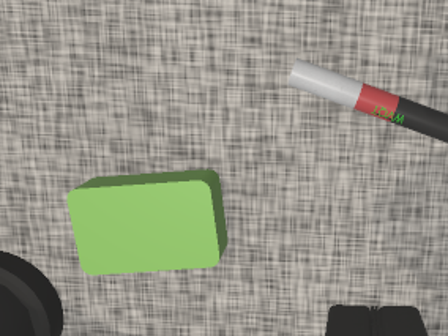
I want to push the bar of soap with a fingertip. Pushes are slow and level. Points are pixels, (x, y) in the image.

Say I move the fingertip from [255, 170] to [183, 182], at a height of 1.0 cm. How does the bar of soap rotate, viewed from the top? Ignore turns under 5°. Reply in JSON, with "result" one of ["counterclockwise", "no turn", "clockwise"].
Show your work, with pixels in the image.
In the image, it goes mostly left.
The center of mass is at [151, 221].
The push's line passes above the center of mass.
Pushing left, above the center of mass, turns it counterclockwise.
Answer: {"result": "counterclockwise"}
